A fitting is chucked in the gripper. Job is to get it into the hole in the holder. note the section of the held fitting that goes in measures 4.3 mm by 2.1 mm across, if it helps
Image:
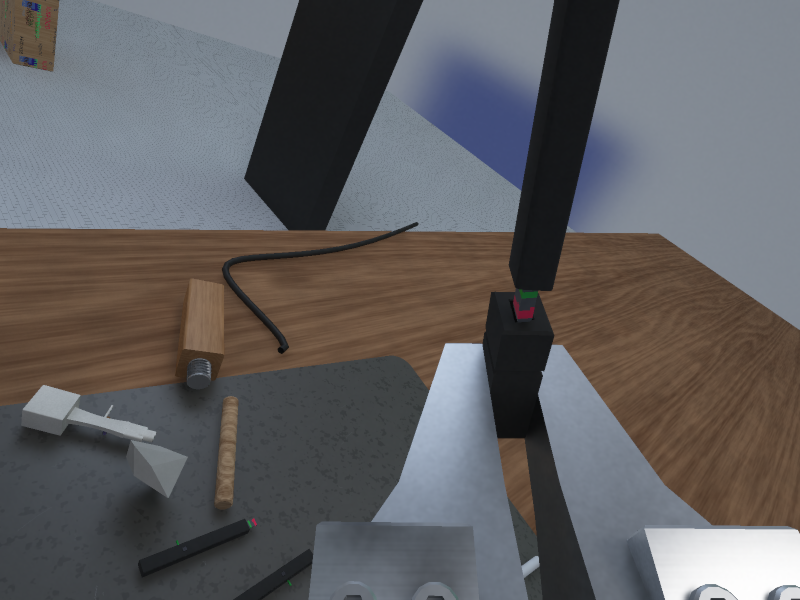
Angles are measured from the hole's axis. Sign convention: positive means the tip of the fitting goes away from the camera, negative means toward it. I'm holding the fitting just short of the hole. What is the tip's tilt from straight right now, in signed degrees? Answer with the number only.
-5.8
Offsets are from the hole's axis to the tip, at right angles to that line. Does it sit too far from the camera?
No.
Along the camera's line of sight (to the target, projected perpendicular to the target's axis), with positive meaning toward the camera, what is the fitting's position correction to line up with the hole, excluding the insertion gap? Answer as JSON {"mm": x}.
{"mm": -1.6}
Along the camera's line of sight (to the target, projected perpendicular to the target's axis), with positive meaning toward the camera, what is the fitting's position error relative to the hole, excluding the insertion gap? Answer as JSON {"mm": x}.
{"mm": 1.6}
